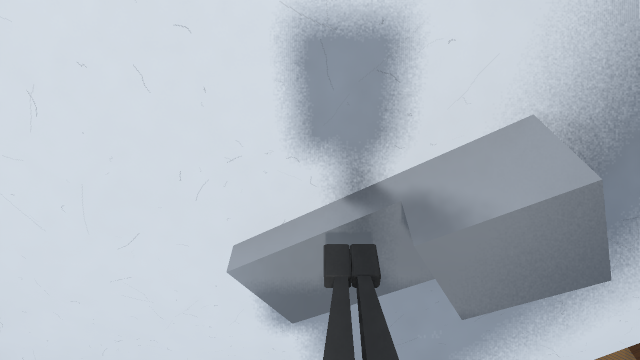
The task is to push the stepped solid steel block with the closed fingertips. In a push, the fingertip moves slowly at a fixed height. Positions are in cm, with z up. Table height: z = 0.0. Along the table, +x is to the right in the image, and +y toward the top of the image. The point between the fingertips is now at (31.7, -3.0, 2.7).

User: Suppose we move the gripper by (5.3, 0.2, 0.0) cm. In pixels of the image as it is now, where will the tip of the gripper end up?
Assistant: (489, 246)

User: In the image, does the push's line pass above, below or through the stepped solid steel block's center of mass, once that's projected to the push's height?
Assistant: Above it

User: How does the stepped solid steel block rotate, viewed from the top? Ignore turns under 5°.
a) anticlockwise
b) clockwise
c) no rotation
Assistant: b
